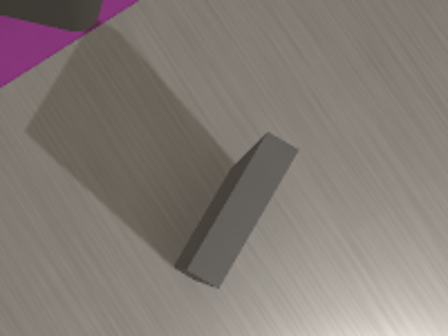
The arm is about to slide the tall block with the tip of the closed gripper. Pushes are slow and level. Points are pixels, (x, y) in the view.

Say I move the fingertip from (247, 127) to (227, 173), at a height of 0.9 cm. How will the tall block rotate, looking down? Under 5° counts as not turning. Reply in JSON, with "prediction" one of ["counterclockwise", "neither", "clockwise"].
{"prediction": "neither"}
